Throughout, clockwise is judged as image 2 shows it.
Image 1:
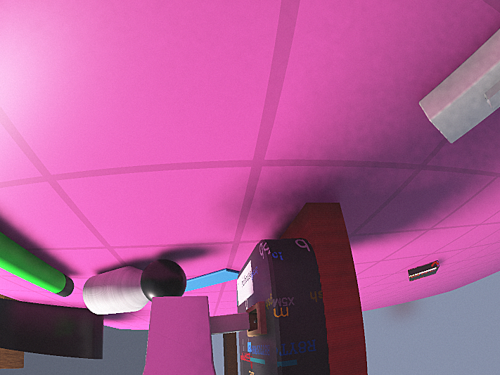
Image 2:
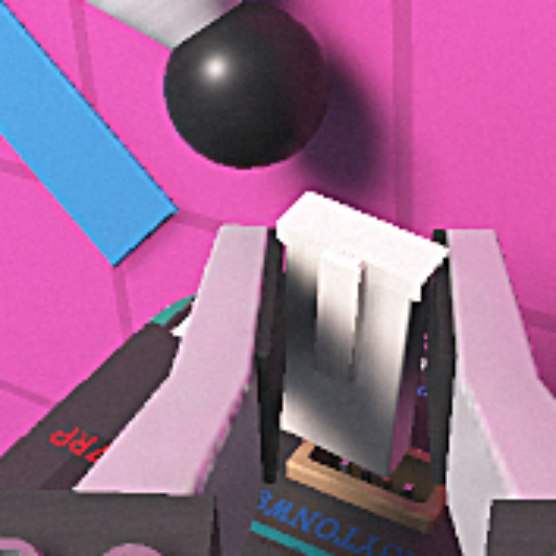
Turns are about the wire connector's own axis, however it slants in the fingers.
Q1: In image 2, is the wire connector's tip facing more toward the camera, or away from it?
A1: away
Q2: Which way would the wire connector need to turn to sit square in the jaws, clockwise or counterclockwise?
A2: counterclockwise
